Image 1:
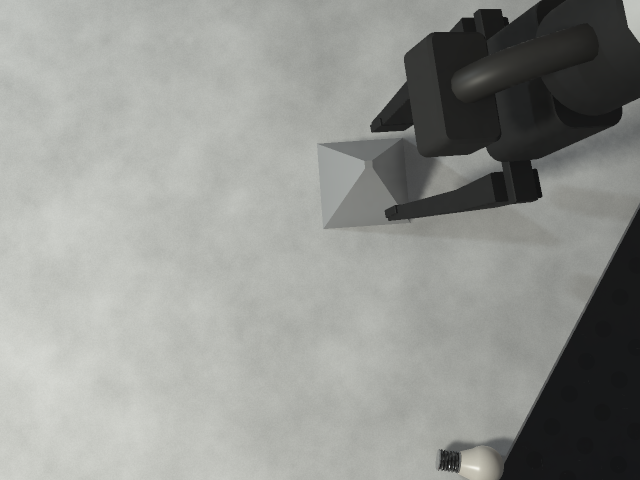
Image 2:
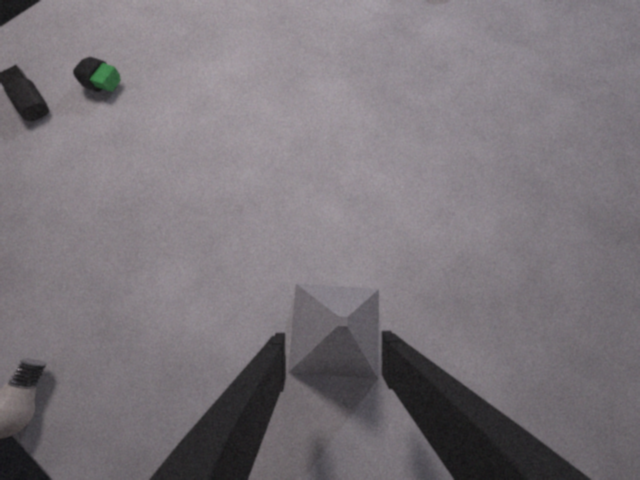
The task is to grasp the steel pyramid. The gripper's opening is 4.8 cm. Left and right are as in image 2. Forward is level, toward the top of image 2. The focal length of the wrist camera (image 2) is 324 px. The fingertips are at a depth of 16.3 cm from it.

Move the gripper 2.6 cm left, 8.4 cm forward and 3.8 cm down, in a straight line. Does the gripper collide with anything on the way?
Yes.
